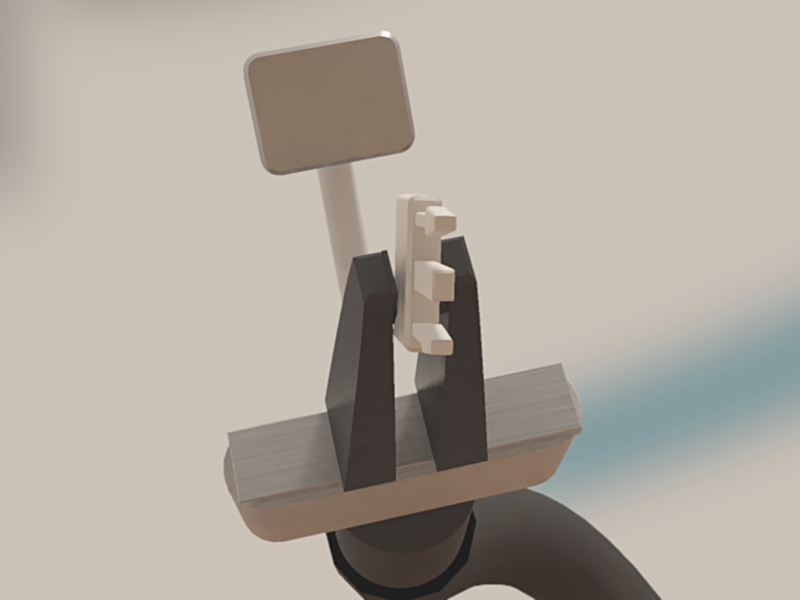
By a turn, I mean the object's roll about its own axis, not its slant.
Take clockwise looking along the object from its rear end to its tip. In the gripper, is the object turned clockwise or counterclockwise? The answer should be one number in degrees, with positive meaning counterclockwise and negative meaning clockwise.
12
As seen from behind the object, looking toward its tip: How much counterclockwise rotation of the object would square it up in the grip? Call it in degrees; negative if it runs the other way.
-12
